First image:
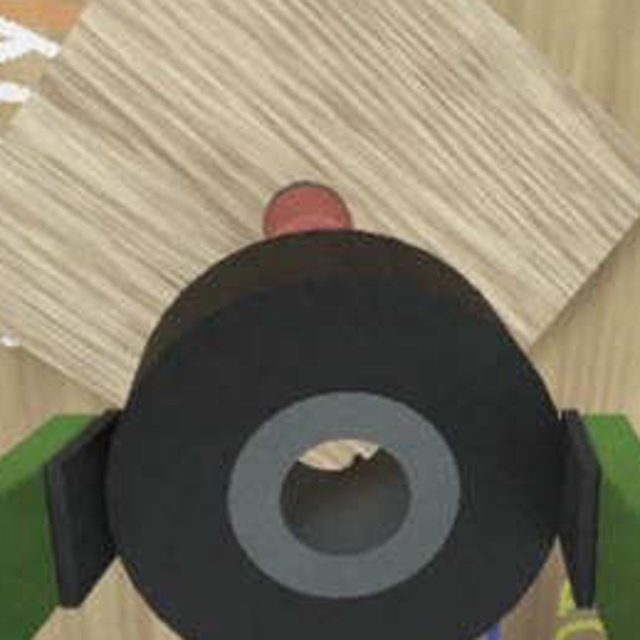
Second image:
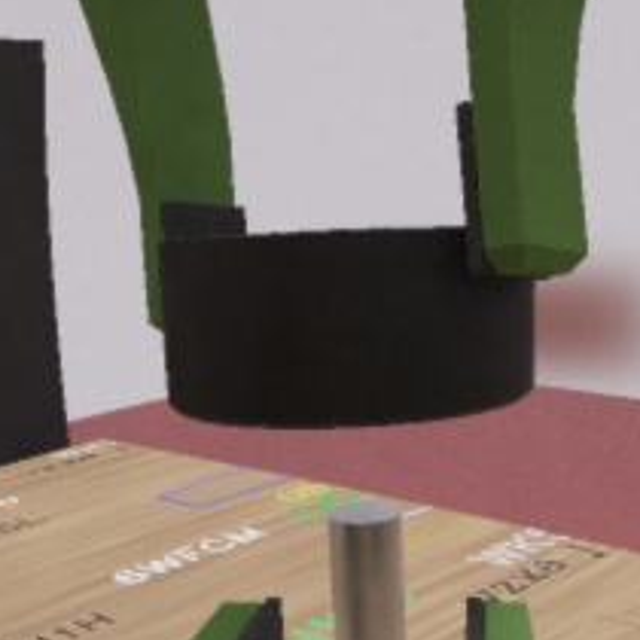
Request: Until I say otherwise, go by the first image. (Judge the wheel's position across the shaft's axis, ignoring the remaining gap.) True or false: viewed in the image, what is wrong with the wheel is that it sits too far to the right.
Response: False
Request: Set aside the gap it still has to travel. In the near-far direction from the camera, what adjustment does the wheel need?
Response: Move it nearer the camera.
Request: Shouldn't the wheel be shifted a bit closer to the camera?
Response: Yes
